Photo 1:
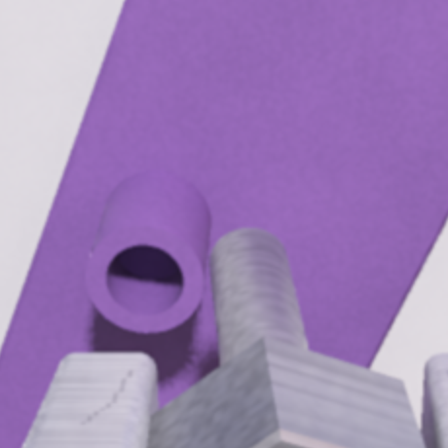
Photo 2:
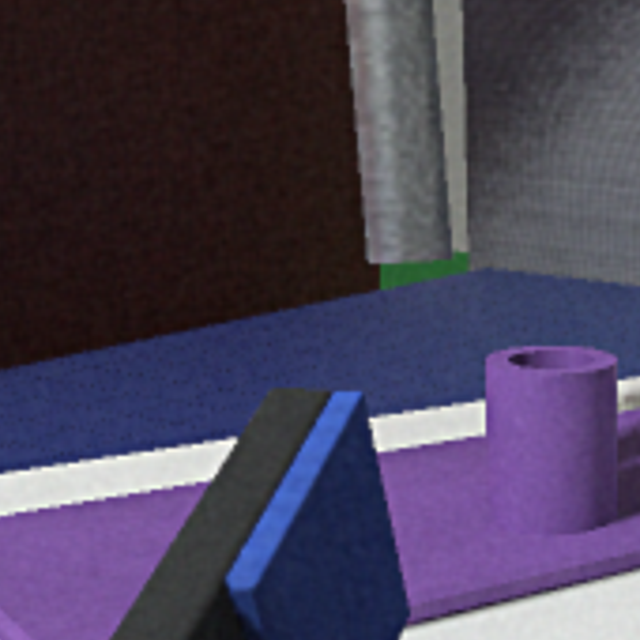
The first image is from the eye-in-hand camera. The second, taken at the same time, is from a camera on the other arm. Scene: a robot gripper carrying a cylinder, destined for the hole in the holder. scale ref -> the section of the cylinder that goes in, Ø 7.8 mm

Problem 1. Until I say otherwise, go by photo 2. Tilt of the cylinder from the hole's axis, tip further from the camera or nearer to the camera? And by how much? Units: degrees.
6° nearer
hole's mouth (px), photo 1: x=144, y=280
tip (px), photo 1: x=248, y=263
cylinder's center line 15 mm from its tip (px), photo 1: x=262, y=343
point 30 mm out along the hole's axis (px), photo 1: x=112, y=430
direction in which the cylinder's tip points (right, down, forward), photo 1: [-0.11, -0.56, 0.82]
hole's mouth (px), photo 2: x=551, y=359
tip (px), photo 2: x=411, y=260
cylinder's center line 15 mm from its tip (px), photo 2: x=397, y=99
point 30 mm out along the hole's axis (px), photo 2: x=547, y=42
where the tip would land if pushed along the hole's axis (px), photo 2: x=414, y=356
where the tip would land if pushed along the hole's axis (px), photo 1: x=250, y=225
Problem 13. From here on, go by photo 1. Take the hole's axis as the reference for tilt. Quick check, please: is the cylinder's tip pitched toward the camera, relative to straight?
Yes
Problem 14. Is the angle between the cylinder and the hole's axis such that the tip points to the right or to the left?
left
